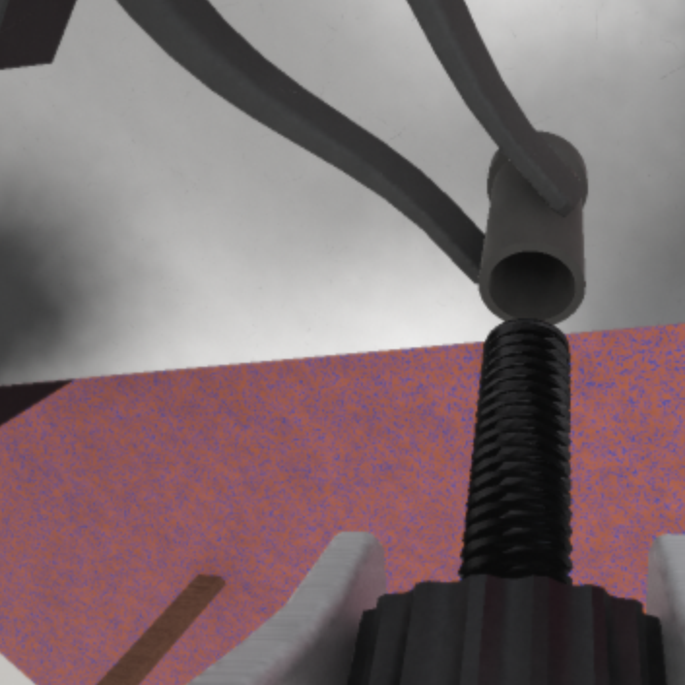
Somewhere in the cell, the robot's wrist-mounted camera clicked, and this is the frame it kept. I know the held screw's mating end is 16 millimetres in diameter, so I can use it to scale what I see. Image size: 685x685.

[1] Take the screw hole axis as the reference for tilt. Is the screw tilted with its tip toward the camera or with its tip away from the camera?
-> It's tilted 4° with its tip toward the camera.
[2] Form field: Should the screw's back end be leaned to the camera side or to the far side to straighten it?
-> The back end should be leaned 4° to the camera side.
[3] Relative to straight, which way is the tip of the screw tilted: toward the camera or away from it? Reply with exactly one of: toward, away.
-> toward
